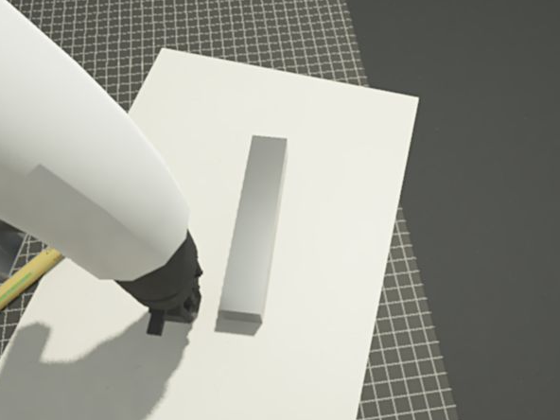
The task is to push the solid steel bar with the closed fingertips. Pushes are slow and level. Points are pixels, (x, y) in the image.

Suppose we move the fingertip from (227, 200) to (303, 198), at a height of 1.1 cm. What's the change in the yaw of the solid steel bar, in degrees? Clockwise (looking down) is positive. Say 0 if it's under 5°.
39
